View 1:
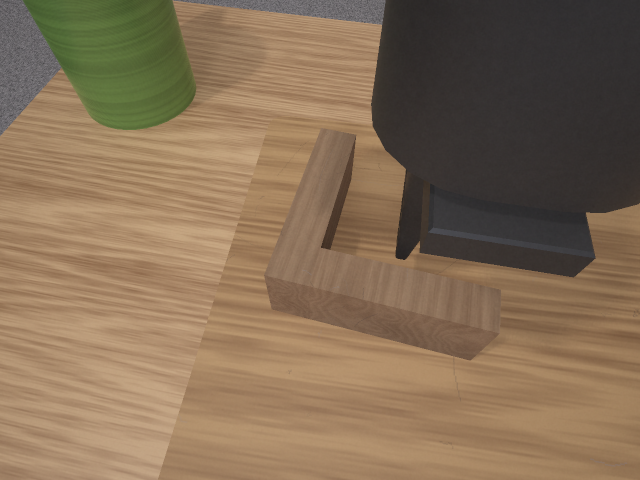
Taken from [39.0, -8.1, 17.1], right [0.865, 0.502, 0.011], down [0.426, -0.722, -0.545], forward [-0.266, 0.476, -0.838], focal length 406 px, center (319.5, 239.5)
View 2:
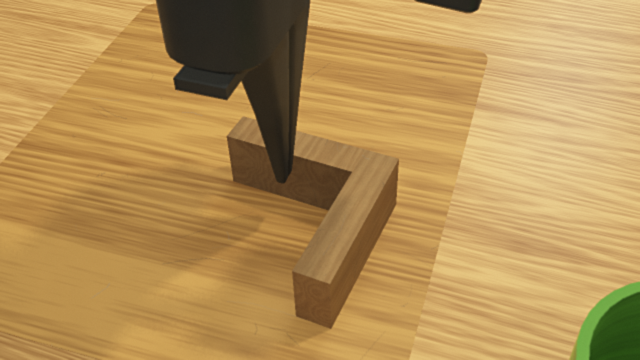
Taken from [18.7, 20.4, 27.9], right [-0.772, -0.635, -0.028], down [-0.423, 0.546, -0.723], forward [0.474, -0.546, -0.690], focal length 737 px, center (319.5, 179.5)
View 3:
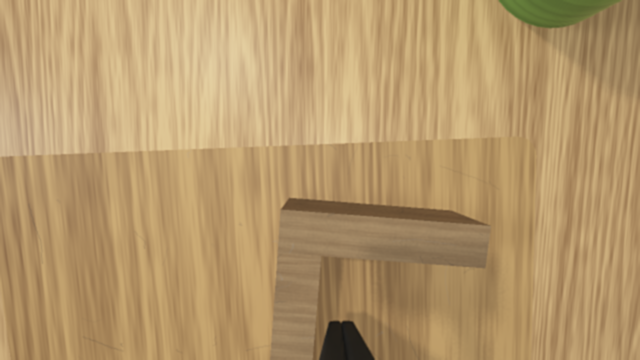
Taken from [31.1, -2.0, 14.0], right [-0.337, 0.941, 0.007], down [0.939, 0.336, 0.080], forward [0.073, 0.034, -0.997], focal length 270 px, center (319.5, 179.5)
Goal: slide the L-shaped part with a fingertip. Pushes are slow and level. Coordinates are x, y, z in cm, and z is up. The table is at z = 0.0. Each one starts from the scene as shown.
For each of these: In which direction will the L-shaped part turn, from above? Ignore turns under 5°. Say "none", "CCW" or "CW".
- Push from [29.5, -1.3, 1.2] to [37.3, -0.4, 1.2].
CCW
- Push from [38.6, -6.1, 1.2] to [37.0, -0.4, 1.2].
CCW
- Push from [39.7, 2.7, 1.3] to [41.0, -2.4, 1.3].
CW
